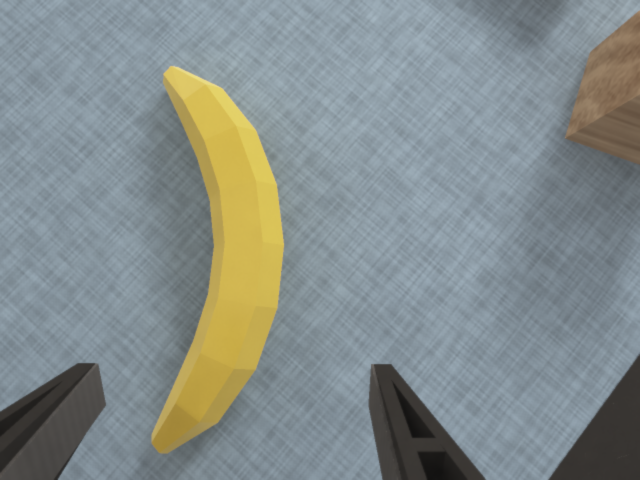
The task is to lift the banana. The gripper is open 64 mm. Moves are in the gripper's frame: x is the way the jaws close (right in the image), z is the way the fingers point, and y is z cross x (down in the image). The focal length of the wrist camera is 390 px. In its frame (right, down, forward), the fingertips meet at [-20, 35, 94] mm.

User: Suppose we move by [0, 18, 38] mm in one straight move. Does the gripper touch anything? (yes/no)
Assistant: no
